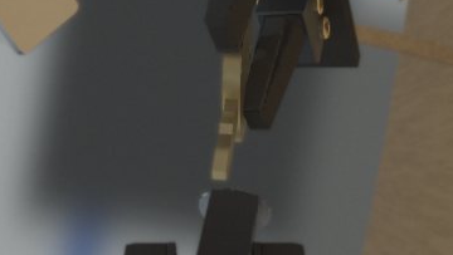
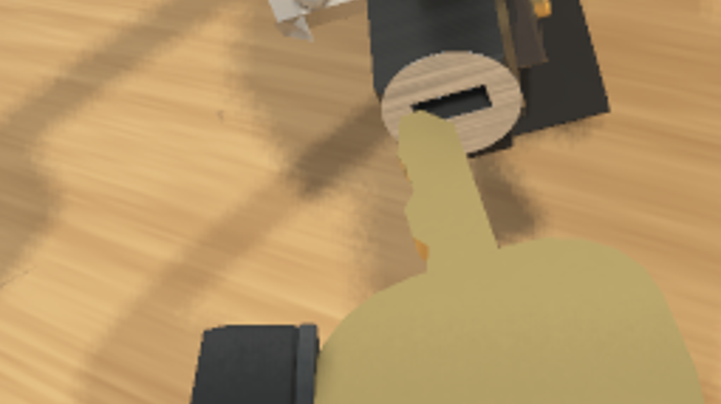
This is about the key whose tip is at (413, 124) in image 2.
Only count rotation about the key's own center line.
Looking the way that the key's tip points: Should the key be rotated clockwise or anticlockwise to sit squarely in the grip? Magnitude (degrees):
15° clockwise
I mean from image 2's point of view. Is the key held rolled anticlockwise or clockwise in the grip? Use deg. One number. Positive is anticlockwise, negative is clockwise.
15
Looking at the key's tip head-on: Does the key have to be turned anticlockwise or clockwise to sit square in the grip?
Anticlockwise
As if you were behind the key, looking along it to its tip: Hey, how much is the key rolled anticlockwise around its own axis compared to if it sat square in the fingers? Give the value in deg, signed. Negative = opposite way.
15
